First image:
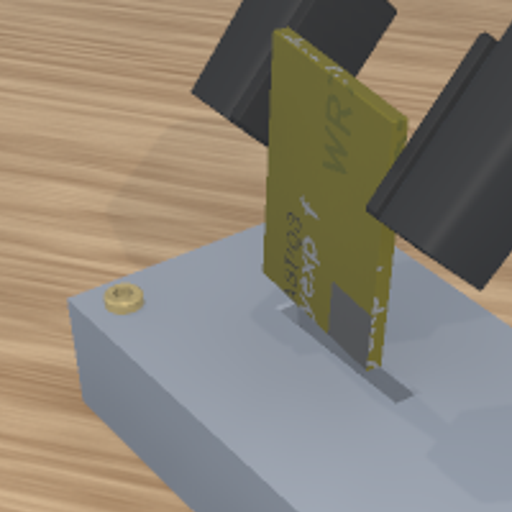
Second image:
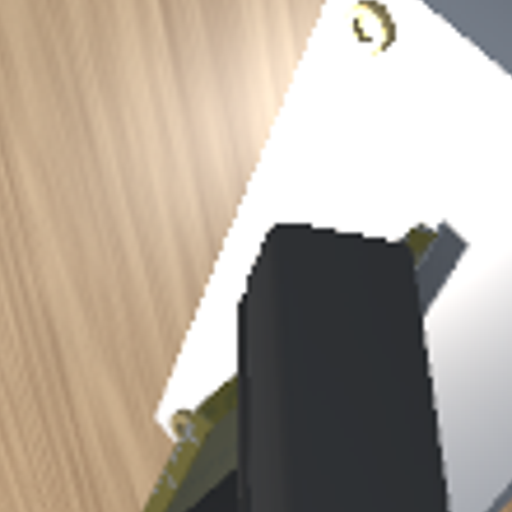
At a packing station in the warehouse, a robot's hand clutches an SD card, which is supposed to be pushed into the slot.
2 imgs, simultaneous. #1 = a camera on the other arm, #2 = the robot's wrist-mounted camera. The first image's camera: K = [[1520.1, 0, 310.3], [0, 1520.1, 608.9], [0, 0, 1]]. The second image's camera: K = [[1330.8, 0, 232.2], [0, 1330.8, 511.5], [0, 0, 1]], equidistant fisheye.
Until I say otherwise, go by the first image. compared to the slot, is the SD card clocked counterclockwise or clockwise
clockwise
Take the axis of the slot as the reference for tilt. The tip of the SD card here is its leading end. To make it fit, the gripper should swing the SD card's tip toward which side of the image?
Right
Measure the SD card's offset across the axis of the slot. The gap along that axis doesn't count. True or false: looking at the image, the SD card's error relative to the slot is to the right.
False
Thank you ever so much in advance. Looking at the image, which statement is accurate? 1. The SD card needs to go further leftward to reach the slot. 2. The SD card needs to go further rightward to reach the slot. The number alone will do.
2
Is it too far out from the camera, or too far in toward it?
Too far out from the camera, 1.3 mm.
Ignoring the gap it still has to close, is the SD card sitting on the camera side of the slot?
No
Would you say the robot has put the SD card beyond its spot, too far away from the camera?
Yes
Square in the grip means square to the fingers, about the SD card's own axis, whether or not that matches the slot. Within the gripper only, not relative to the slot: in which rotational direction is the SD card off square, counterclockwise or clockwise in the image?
Clockwise
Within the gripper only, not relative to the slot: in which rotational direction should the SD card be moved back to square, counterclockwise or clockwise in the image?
Counterclockwise
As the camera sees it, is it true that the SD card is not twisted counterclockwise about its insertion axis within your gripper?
Yes
